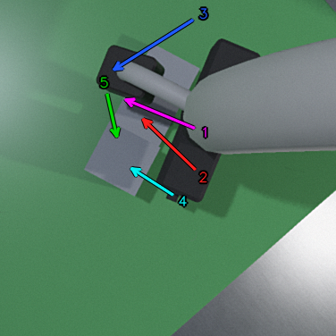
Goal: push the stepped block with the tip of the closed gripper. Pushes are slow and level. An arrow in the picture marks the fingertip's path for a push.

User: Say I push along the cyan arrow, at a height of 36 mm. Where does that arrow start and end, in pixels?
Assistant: From (172, 194) to (132, 168)

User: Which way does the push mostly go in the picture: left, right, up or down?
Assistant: left

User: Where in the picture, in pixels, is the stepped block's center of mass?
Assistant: (132, 138)

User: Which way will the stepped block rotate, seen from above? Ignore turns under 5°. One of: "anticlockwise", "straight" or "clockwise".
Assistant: clockwise
